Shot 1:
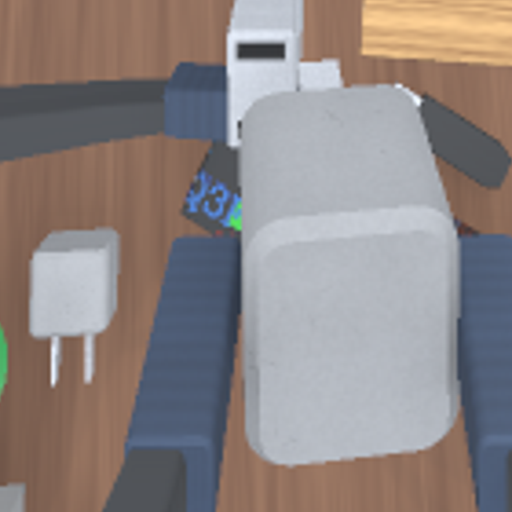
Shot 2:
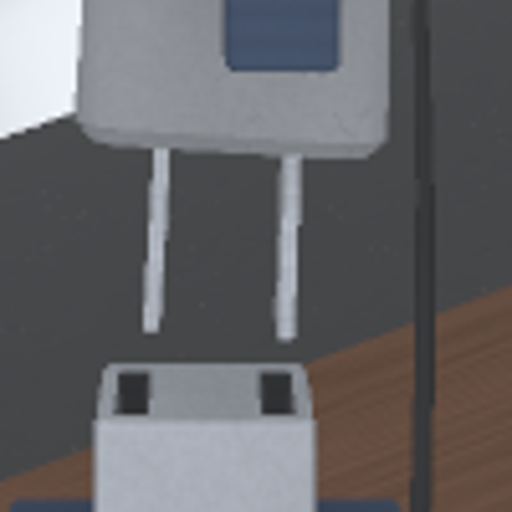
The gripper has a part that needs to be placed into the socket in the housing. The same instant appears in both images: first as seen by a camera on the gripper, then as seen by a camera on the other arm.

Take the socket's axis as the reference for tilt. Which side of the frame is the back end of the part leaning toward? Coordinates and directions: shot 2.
Right

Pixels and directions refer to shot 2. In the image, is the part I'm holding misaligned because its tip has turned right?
No

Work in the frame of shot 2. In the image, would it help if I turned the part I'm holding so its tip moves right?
Yes

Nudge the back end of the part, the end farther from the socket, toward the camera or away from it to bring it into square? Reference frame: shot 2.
Toward the camera

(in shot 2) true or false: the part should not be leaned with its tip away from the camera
false

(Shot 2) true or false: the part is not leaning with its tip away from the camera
true

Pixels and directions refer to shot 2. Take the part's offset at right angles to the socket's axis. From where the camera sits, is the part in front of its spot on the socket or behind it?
behind

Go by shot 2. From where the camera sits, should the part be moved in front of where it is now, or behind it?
in front

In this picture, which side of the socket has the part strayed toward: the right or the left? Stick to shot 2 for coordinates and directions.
It has strayed toward the right.

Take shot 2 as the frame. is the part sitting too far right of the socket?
yes
